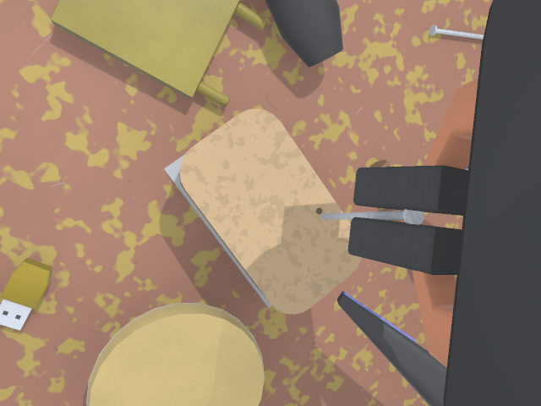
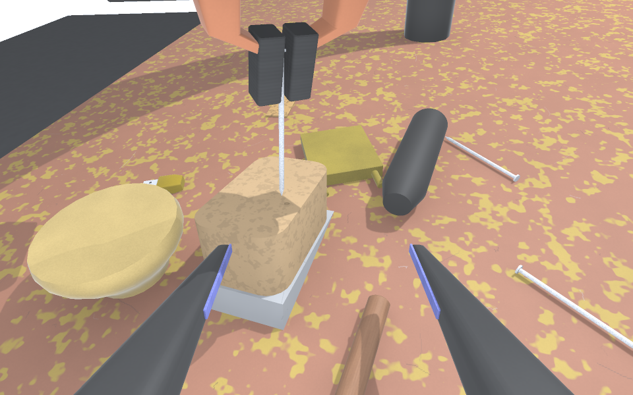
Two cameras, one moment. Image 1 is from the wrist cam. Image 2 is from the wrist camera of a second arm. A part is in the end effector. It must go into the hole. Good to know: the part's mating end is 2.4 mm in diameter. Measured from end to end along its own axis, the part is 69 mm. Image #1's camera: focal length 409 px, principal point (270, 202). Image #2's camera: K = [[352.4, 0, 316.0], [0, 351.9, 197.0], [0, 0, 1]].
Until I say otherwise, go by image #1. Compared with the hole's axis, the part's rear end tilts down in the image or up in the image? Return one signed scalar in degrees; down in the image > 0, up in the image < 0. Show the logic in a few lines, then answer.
Tip at (320, 216)
50 mm back along its center line: (378, 215)
If it were straight, that would be at (378, 226)
The difference has a component of 10.9 px up in the image
At about 3.4 px/mm, that's 10.9 / 3.4 = 3.2 mm
Its rear end leans asin(3.2 / 50) = 4° that way, so its tip points down in the image
So: -4

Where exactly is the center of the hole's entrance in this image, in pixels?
(319, 211)

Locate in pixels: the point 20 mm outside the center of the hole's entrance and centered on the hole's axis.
(336, 213)

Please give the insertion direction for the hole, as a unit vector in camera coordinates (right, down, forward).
[-0.22, -0.03, 0.98]

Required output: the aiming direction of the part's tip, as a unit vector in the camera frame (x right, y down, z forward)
[-0.22, 0.04, 0.97]

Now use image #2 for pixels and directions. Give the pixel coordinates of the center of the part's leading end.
(281, 195)

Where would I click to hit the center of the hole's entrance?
(286, 203)

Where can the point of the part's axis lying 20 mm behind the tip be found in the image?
(281, 158)

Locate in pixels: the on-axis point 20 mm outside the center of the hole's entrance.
(284, 168)

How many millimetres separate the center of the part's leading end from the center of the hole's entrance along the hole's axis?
5.1 mm

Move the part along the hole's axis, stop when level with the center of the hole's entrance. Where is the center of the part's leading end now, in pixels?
(282, 204)

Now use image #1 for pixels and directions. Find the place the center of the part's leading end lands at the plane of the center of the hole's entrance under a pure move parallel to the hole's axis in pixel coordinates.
(316, 215)
